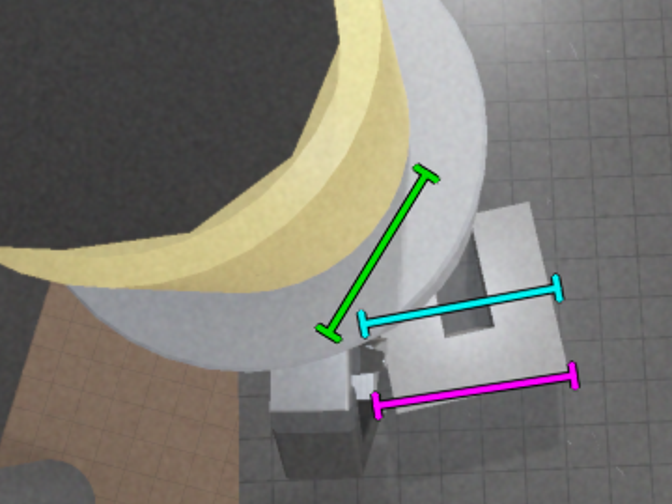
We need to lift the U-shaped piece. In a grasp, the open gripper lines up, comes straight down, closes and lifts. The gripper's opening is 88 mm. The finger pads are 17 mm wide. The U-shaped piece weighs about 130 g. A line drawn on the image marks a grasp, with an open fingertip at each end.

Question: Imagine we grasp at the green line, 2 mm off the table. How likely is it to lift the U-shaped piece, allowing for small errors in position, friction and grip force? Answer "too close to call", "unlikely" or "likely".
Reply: unlikely
